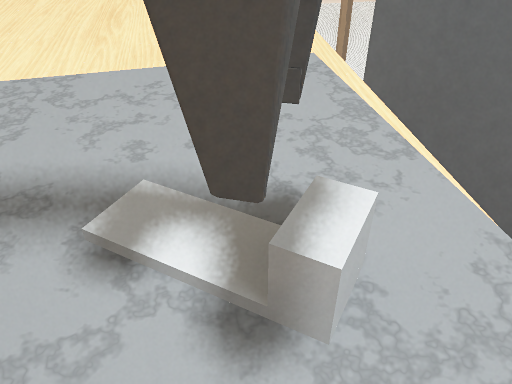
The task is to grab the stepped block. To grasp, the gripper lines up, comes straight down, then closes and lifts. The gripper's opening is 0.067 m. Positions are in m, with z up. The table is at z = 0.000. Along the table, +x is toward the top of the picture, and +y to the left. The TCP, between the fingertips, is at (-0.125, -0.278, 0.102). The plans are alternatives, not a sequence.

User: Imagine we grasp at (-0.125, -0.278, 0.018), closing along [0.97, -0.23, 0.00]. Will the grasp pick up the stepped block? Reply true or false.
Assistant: false

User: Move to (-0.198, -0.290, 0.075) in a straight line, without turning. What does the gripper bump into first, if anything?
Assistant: Nothing

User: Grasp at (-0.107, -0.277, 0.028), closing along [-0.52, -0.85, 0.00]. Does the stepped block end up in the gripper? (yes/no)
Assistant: no

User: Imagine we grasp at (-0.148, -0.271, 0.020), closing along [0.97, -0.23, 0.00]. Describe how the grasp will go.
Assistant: A finger hits the stepped block on the way in.

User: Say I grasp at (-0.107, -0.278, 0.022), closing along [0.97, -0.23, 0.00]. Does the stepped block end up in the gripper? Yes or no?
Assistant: No

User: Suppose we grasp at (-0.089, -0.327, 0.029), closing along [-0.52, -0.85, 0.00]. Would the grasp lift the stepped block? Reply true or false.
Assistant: true

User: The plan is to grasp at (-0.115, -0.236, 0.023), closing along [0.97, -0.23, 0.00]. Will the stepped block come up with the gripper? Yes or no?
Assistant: No

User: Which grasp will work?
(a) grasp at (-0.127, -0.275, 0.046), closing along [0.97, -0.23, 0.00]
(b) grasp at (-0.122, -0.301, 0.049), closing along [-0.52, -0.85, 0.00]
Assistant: (b)

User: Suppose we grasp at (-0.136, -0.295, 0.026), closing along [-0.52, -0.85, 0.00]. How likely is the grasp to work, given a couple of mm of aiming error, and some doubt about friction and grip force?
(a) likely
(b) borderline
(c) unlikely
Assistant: a

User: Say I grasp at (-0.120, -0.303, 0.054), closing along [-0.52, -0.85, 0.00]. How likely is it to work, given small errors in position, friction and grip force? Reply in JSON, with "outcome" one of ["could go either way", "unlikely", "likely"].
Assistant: {"outcome": "could go either way"}
